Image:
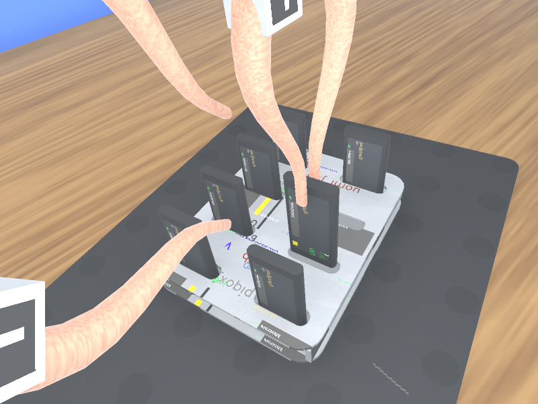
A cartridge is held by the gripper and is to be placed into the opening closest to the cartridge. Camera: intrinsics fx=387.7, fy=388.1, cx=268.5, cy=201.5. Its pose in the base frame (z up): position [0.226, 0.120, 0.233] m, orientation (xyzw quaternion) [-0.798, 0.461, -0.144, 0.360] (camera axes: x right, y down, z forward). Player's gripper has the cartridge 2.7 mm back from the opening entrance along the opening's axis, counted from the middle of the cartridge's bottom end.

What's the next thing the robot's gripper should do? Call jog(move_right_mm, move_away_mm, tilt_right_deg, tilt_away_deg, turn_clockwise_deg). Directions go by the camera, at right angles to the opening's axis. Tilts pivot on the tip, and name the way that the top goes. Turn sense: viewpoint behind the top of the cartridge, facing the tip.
jog(-0.1, 0.0, 0, 0, 0)
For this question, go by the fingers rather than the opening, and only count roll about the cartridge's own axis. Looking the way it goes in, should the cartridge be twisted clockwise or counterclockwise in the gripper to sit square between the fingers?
It should be twisted clockwise in the gripper.
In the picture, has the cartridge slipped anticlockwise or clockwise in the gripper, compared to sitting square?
anticlockwise
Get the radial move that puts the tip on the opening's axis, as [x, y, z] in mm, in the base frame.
[0.0, 0.1, 0.0]
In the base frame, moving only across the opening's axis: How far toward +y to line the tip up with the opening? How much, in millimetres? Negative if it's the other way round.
0.1
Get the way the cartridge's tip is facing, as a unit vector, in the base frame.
[0.01, 0.00, -1.00]
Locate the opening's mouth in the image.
(313, 258)
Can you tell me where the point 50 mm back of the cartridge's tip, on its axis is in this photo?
(310, 191)
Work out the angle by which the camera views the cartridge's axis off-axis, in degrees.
37°
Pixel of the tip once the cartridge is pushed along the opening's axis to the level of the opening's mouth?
(313, 258)
